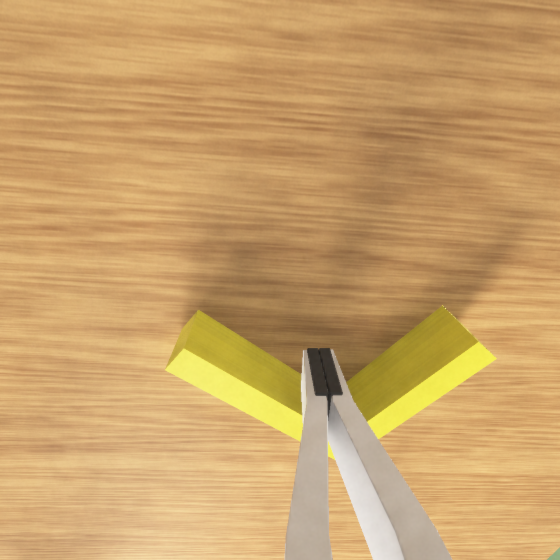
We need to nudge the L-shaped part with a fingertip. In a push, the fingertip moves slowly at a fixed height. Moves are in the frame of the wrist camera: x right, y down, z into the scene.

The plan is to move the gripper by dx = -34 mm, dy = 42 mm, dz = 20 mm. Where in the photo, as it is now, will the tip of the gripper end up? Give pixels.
[251, 432]

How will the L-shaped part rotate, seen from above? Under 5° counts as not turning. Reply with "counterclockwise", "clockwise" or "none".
counterclockwise
